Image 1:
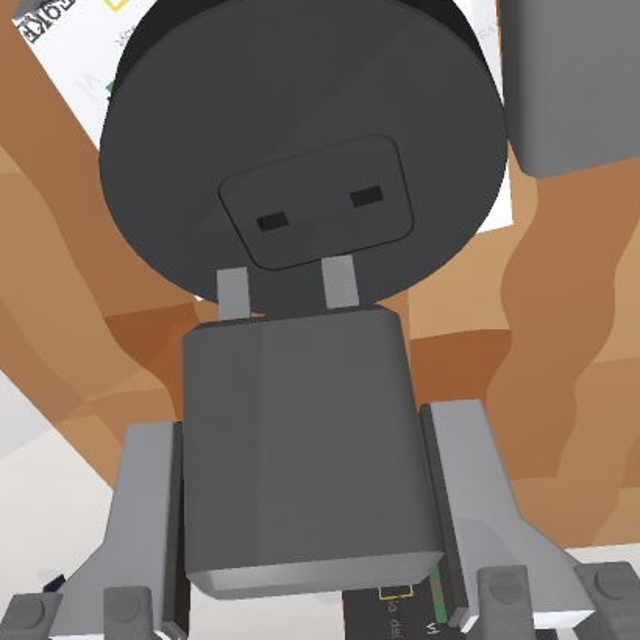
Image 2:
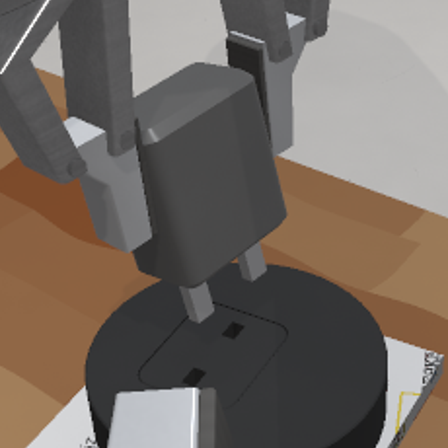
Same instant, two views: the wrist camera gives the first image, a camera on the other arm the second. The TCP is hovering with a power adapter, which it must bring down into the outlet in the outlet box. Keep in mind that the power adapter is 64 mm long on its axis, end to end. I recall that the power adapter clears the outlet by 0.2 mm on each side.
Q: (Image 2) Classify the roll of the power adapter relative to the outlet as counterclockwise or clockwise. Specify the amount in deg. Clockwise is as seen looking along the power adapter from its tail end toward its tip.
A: Clockwise, 13°

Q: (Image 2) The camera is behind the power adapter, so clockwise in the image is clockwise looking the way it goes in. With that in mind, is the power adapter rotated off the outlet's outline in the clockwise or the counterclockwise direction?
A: It's rotated off in the clockwise direction.

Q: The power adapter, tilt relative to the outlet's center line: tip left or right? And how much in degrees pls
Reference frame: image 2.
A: Right, 10°

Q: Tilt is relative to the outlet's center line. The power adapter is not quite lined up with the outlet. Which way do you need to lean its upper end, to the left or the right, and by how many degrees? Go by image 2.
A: To the right, 10°

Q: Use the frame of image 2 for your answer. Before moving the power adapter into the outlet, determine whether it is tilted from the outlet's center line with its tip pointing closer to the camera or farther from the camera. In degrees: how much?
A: Closer, 7°

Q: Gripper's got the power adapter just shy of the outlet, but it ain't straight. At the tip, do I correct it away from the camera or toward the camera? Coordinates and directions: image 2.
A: Away

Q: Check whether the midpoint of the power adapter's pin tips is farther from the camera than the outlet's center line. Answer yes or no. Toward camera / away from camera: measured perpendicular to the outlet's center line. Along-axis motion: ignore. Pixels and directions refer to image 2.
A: Yes
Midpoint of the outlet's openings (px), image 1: [318, 209]
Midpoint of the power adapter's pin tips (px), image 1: [284, 265]
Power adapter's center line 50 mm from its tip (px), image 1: [308, 504]
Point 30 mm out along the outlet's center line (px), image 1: [327, 311]
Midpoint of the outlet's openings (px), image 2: [214, 353]
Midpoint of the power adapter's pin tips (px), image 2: [229, 295]
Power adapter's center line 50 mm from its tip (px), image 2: [185, 142]
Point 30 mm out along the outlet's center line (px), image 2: [206, 272]
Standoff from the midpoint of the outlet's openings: 16.2 mm
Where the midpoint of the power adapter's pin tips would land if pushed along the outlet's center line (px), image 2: [232, 337]
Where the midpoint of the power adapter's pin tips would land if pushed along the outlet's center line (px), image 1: [282, 214]
